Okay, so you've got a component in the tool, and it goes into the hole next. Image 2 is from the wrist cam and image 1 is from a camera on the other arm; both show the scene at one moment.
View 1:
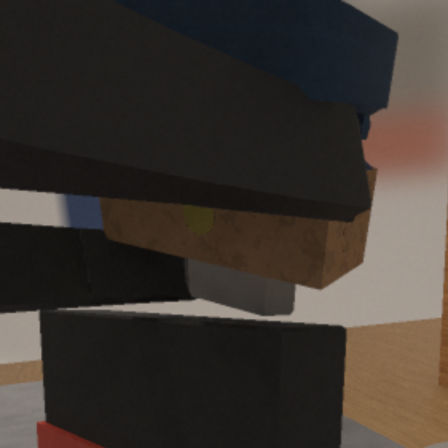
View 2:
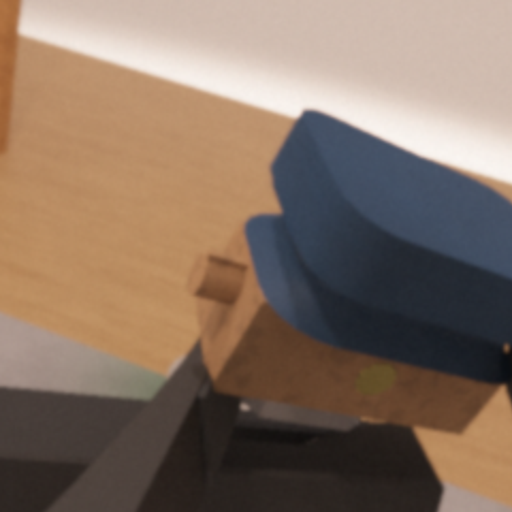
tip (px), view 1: (231, 303)
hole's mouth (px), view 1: (201, 317)
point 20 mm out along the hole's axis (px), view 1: (201, 240)
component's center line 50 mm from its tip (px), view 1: (232, 61)
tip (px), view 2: (302, 415)
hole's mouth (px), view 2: (246, 429)
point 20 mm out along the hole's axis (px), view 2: (266, 340)
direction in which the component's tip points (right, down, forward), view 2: [-0.51, 0.79, 0.34]
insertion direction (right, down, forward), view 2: [-0.23, 0.96, 0.18]
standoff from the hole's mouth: 4.2 mm
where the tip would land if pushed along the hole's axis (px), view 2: (298, 433)
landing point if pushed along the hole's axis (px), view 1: (230, 319)

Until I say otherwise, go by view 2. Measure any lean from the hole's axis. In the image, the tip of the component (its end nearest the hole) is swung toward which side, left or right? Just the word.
left

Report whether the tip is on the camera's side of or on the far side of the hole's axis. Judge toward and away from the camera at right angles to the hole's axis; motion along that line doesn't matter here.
far side

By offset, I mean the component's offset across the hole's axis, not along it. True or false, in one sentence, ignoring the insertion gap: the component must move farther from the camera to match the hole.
False, it must not move farther from the camera.

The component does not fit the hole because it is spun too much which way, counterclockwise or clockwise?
counterclockwise

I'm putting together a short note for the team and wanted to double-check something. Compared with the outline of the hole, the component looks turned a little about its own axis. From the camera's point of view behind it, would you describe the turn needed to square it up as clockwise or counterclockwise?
Clockwise

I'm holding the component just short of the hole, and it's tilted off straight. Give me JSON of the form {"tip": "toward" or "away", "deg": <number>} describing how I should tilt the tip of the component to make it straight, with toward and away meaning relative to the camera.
{"tip": "toward", "deg": 12}

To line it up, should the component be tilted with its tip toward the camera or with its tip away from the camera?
Tilt it 12° with its tip toward the camera.
